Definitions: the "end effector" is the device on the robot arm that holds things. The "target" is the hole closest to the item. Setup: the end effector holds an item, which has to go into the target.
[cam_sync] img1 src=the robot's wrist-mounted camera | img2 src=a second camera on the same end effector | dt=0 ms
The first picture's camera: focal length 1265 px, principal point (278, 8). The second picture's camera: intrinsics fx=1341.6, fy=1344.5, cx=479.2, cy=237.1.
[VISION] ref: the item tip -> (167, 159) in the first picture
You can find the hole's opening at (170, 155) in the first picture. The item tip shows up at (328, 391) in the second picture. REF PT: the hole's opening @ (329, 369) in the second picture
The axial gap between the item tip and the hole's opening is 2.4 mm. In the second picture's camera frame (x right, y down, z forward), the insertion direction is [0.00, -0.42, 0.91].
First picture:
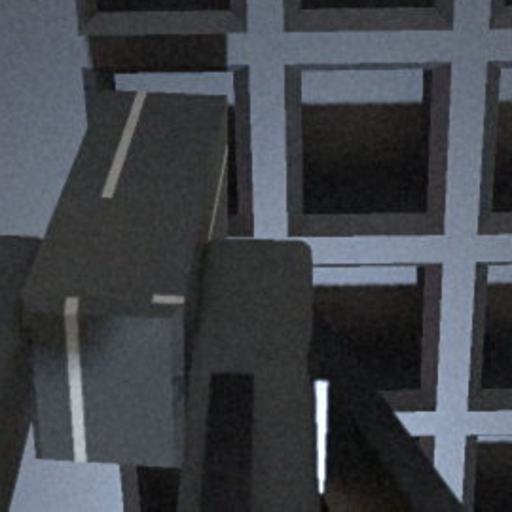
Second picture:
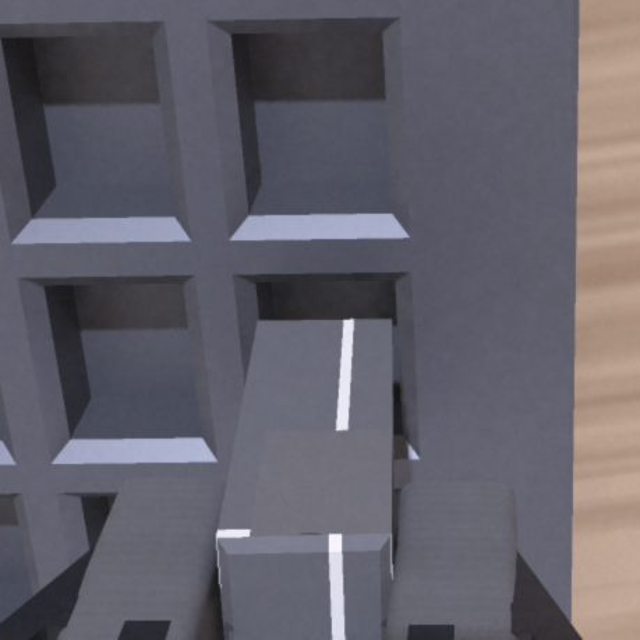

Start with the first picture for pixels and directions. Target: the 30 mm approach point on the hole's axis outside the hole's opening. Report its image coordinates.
(141, 346)

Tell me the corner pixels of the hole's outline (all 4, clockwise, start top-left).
(100, 81), (232, 80), (237, 224), (112, 226)

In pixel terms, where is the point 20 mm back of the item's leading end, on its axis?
(134, 280)

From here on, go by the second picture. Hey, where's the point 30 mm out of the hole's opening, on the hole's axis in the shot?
(288, 569)

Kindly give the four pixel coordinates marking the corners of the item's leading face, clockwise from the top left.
(268, 324), (382, 322), (385, 455), (275, 458)

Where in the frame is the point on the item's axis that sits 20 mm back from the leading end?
(317, 518)

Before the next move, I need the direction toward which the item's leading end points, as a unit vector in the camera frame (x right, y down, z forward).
[-0.06, -0.42, 0.91]

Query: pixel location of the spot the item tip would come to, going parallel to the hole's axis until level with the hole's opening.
(330, 378)

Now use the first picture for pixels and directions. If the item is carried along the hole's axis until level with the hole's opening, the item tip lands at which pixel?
(169, 146)

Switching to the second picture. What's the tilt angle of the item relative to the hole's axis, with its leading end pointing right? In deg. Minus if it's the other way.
-3

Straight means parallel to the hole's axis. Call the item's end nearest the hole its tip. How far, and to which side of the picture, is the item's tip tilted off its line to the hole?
3° to the left

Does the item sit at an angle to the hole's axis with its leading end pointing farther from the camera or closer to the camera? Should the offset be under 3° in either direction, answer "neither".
neither

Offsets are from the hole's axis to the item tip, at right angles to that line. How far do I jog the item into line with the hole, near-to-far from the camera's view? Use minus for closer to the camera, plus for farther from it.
-1.0 mm

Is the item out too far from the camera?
Yes

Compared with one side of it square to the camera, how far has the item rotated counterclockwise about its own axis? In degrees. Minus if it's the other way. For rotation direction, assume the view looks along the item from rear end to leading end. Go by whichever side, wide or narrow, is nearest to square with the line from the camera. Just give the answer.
6

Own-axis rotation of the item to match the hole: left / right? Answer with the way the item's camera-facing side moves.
left
